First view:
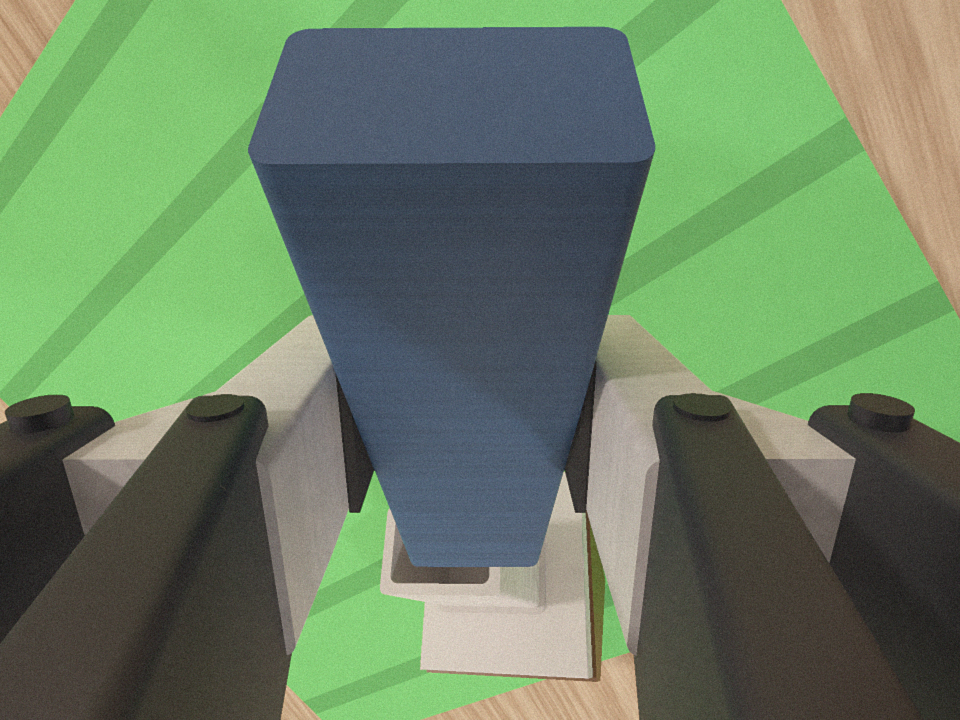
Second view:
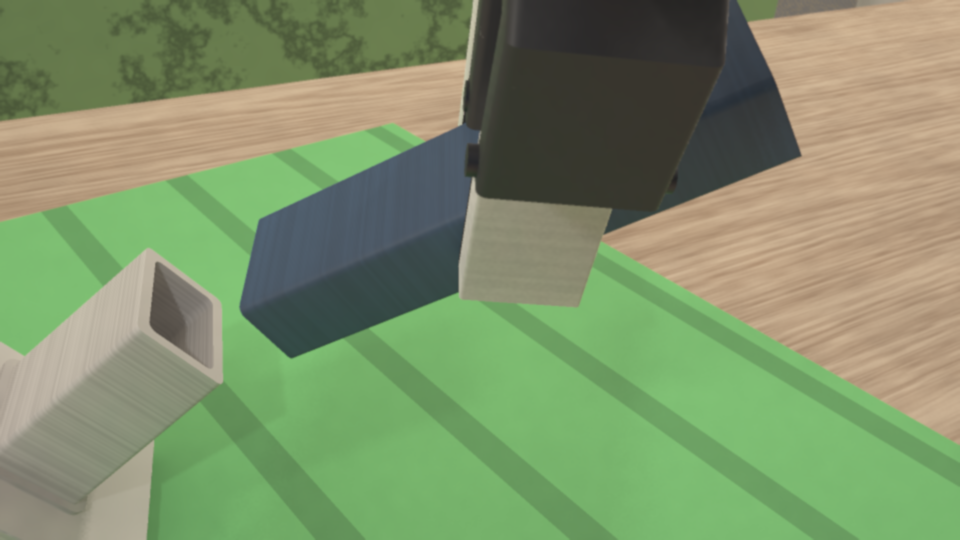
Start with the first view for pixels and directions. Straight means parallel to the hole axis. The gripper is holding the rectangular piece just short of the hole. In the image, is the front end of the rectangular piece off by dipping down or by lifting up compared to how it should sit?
down
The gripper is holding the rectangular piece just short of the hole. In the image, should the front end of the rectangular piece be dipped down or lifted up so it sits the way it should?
up
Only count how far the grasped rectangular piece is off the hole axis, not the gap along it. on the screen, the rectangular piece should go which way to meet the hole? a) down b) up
a
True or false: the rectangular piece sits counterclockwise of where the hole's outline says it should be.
True.
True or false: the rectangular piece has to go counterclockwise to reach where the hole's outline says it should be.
False.
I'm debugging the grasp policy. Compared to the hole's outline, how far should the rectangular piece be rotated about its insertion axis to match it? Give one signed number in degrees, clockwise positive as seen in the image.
3°
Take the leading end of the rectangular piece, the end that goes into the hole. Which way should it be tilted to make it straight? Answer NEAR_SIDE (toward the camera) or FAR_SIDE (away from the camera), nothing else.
NEAR_SIDE
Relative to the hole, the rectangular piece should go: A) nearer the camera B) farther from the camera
B
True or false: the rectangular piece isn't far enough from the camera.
True
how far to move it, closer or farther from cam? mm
farther, 17 mm
